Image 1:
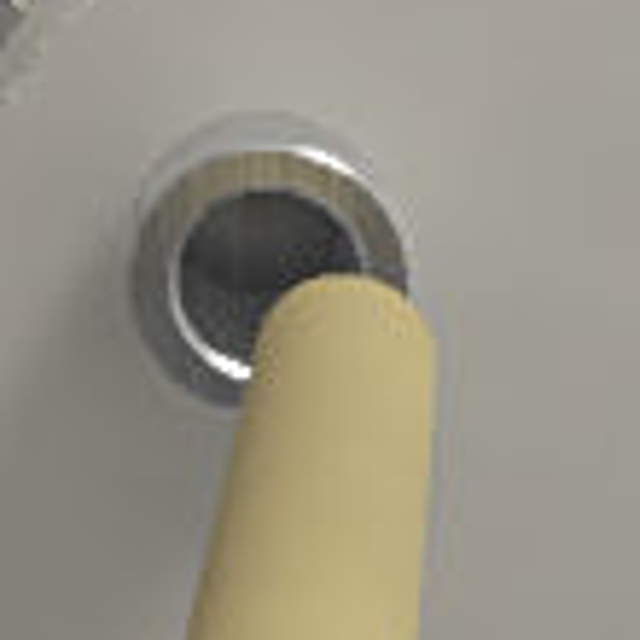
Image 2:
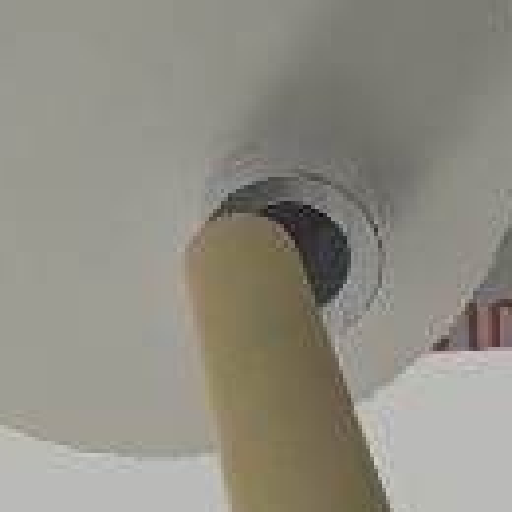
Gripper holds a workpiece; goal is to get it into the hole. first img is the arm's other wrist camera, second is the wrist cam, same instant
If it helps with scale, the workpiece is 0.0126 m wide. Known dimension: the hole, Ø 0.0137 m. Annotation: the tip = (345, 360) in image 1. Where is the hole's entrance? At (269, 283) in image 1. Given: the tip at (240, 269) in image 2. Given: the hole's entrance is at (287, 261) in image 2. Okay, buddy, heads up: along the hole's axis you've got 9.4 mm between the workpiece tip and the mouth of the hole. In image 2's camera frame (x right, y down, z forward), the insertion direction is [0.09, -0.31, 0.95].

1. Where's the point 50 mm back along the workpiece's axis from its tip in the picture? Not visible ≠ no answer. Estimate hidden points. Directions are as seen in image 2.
(301, 484)
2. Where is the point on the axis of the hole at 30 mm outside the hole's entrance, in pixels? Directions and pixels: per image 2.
(287, 384)
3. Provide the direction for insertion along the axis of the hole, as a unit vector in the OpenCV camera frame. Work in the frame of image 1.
[0.11, -0.15, 0.98]
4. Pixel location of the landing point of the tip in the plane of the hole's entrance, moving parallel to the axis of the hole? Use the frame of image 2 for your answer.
(242, 235)
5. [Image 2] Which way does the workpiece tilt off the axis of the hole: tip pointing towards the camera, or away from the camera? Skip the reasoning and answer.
away
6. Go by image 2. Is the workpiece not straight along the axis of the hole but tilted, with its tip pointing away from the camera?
yes
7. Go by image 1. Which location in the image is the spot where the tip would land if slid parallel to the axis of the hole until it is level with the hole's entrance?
(336, 324)
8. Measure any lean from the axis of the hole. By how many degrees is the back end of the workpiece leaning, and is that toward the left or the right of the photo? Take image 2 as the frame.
7°, toward the right.
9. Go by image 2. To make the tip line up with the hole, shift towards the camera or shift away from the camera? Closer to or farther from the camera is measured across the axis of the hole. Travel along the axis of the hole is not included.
away
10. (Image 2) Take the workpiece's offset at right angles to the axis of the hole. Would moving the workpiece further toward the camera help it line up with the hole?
No
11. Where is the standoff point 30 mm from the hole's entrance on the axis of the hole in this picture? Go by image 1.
(292, 403)
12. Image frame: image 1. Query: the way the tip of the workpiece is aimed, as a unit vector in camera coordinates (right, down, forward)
[0.23, -0.19, 0.95]
